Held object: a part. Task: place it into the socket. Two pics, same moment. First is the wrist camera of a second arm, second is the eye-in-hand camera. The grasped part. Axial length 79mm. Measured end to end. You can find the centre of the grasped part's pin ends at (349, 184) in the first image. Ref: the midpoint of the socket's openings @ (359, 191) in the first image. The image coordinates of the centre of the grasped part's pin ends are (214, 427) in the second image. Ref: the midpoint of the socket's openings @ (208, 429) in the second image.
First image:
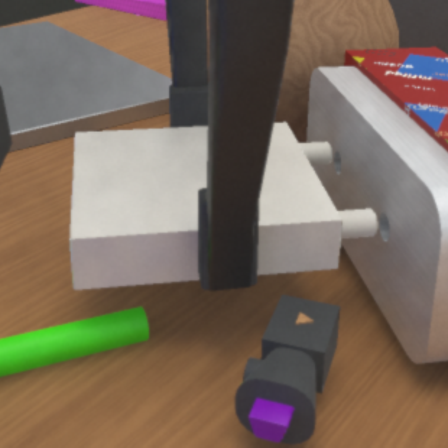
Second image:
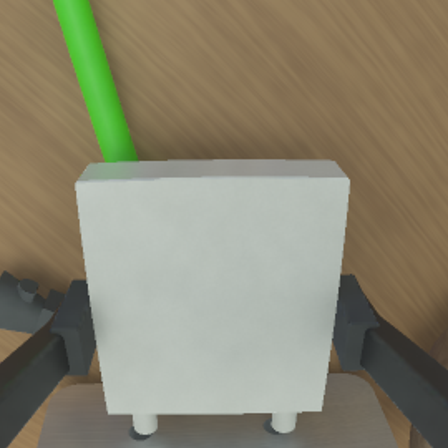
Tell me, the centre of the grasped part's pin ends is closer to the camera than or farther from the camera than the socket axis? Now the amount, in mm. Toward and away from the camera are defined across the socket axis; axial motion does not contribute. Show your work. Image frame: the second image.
The second image: leading end at (214, 427), socket at (208, 429)
The first image: leading end at (349, 184), socket at (359, 191)
Let g be the gap along the axis, d the offset away from the second image's camera, and s the offset to the right in the second image
s ≈ 2.0 mm
In the second image it looks 0.6 mm out along the axis: 0.71 g + 0.7 d - 0.01 s = 0.6
In the first image it looks -2.2 mm across the axis (down is positive): 0.86 d - 0.51 s = -2.2
Solving: g = 2.2 mm, d = -1.4 mm
Answer: Closer, 1.4 mm
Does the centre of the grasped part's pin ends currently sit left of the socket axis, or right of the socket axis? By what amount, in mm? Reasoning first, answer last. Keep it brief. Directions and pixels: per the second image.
Leading end at (214, 427), socket at (208, 429)
Gap along the axis ≈ 2.3 mm
Pushed straight in, it lands at (214, 432)
Its miss has a component of 6.5 px right
Scale that way ≈ 3.3 px/mm
Offset = 6.5 / 3.3 = 2.0 mm
Answer: Right, 2.0 mm
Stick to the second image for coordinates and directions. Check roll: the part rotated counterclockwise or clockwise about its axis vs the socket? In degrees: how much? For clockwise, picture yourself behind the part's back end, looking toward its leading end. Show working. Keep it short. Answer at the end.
Across its leading end, its midline runs from (134, 427) to (294, 425)
Matched to the socket, that would run from (134, 430) to (294, 422)
So it's rolled about 3° clockwise
Answer: Clockwise, 3°
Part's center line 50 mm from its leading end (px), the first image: (178, 195)
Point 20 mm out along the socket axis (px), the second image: (207, 379)
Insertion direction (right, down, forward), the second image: [0.01, 0.87, 0.50]
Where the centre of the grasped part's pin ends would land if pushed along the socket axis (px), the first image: (357, 184)
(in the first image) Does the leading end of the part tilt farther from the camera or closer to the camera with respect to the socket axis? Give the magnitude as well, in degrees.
0°
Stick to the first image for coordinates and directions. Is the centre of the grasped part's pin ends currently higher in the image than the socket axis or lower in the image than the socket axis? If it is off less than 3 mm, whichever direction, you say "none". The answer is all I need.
none
